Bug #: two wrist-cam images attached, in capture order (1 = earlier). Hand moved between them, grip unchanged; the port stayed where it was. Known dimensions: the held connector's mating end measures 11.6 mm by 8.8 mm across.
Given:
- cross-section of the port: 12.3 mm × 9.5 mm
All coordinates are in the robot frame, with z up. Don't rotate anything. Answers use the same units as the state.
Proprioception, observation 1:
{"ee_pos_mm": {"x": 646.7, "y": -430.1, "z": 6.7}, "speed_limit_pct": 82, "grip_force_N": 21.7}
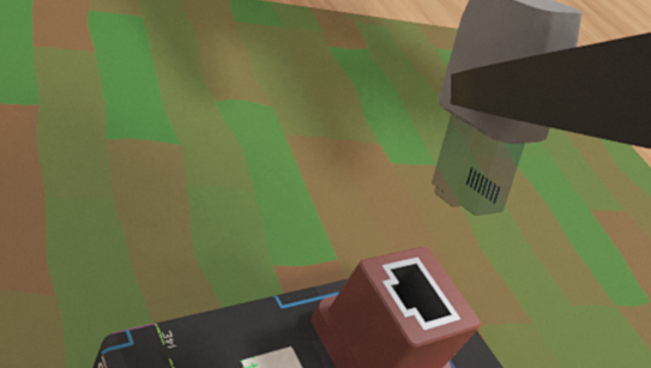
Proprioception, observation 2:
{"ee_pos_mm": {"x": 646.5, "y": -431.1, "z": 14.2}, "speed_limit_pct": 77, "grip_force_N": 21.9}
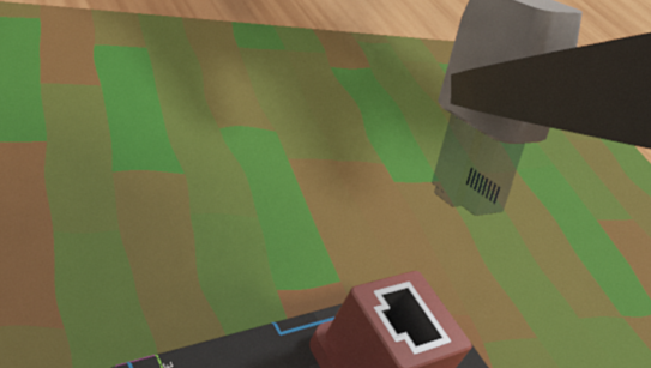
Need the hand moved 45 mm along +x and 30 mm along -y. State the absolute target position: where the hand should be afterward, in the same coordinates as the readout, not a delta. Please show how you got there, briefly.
Now at {"x": 646.5, "y": -431.1, "z": 14.2}
Move by {"x": 45.0, "y": -30.0, "z": 0.0}
x: 646.5 + 45.0 = 691.5
y: -431.1 - 30.0 = -461.1
z: 14.2 + 0.0 = 14.2
Final answer: {"x": 691.5, "y": -461.1, "z": 14.2}

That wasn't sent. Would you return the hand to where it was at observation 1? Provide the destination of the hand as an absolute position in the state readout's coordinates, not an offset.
{"x": 646.7, "y": -430.1, "z": 6.7}
